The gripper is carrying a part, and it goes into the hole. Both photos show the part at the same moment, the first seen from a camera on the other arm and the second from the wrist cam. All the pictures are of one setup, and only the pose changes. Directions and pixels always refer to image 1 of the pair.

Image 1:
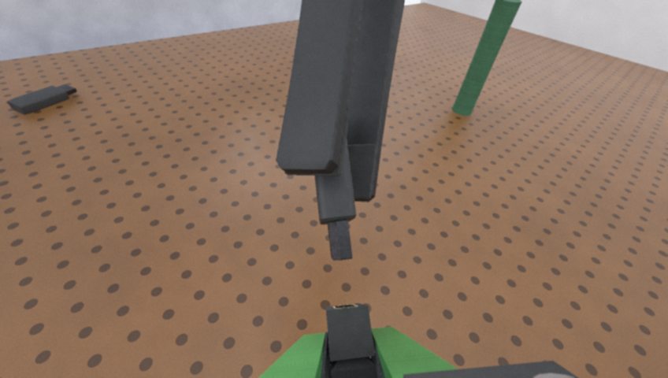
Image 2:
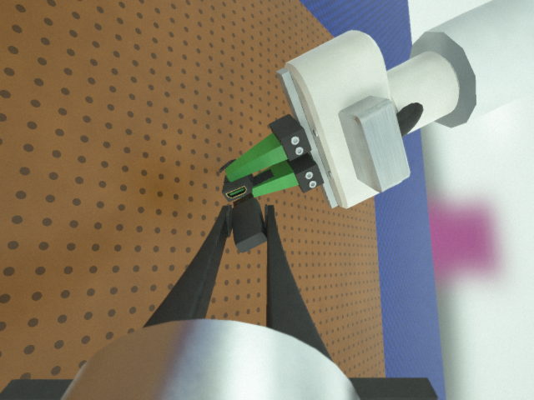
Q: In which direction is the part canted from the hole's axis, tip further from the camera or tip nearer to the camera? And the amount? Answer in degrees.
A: 10° further
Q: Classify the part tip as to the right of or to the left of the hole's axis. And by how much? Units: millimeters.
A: 0 mm
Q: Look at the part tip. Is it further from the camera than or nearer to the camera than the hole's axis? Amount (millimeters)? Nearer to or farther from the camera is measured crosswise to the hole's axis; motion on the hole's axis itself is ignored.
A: 6 mm nearer
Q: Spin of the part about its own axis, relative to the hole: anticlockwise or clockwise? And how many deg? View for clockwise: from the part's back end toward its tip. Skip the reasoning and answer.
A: 0°
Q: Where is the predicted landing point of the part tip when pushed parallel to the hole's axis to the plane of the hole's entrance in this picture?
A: (346, 307)
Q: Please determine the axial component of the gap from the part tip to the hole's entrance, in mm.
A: 11

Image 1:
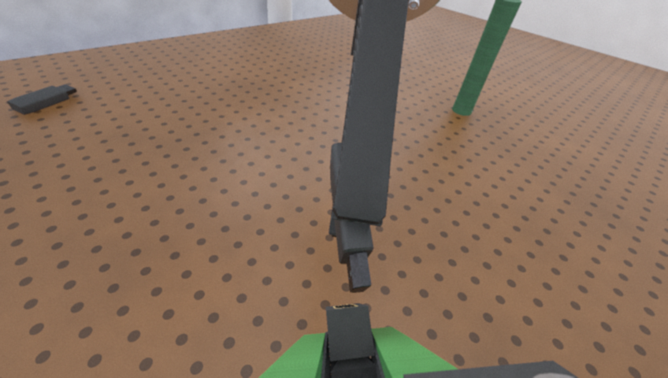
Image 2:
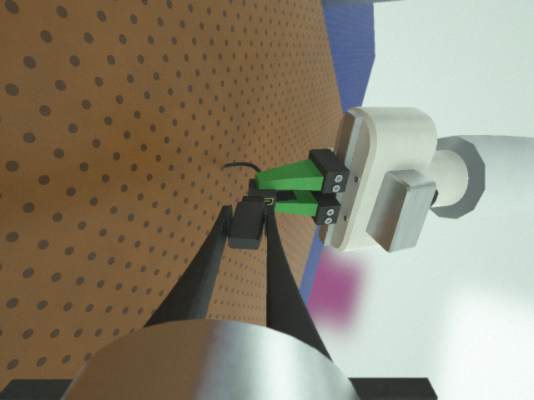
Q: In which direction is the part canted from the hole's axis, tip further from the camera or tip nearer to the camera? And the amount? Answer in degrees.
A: 6° nearer
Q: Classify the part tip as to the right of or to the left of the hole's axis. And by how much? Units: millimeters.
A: 5 mm right
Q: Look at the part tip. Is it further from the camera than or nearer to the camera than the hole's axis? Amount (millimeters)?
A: 6 mm further
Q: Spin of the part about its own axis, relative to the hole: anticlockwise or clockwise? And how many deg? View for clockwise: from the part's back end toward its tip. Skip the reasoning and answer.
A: 2° anticlockwise
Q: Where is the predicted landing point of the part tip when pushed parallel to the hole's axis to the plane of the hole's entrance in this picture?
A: (361, 303)
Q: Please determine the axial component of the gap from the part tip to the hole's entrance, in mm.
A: 3

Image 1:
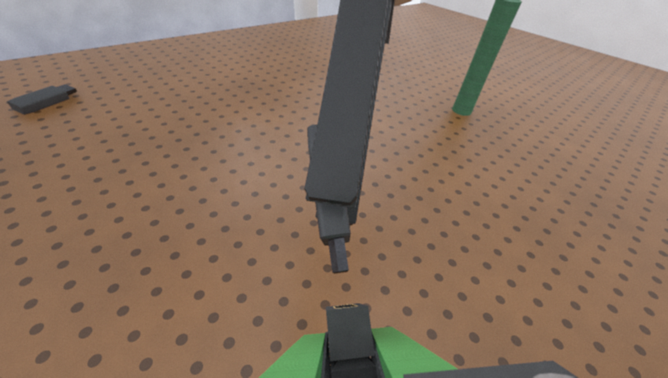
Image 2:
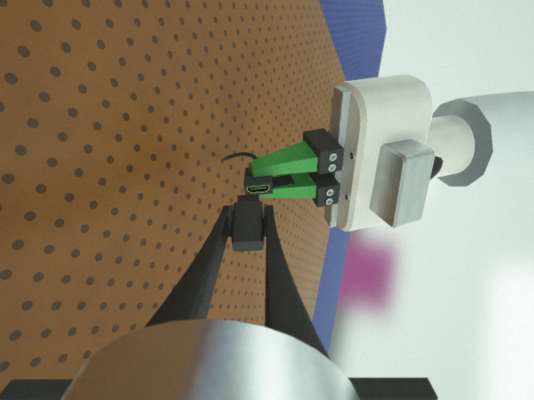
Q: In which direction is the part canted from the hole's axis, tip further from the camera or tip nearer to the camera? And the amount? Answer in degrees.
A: 2° further
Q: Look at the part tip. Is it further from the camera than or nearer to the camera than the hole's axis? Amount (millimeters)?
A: 6 mm further
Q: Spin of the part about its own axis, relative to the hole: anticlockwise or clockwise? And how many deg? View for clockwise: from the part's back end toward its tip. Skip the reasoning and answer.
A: 4° clockwise
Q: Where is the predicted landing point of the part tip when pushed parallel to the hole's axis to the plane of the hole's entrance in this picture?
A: (344, 305)
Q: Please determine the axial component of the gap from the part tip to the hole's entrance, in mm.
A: 9

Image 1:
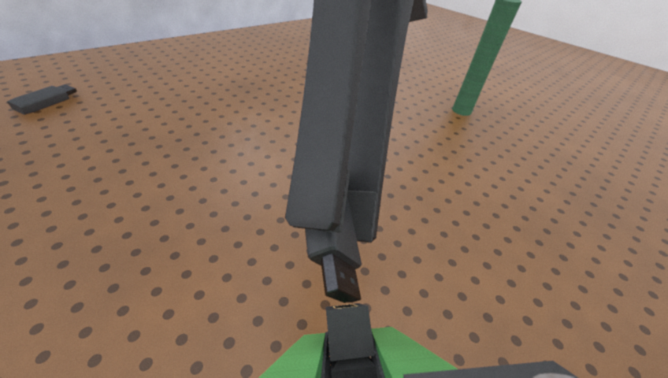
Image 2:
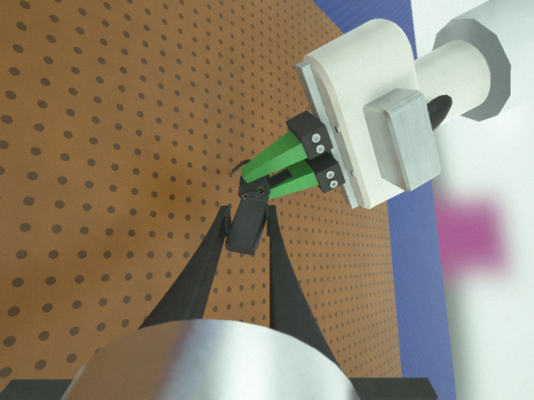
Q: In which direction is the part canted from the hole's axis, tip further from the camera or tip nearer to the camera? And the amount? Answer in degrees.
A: 16° nearer
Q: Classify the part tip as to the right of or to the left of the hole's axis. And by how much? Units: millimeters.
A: 0 mm
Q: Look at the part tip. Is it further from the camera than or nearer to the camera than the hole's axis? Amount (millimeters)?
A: 3 mm nearer
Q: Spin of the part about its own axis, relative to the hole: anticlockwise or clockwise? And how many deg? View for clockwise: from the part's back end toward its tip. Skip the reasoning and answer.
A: 27° clockwise
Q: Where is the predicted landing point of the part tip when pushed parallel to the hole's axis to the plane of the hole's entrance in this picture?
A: (343, 307)
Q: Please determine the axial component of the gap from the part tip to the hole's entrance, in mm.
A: 2
